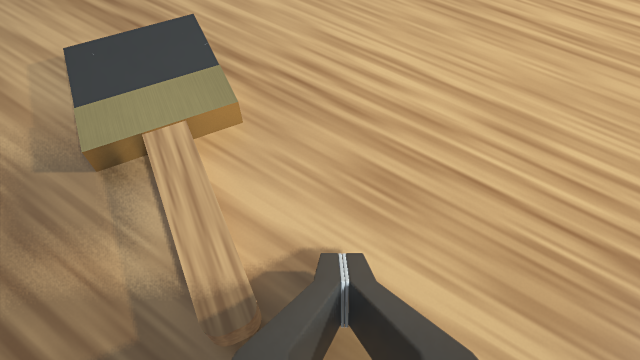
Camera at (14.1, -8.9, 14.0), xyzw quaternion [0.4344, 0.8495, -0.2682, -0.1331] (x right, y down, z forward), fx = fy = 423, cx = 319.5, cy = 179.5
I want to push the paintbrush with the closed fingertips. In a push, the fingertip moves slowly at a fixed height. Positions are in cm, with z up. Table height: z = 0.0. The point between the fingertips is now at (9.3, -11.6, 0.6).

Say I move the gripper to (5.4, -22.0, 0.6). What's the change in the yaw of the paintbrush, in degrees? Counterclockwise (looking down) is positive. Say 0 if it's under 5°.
17

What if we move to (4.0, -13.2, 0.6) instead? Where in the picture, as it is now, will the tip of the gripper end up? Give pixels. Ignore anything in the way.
(383, 151)

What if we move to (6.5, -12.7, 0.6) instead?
(358, 199)
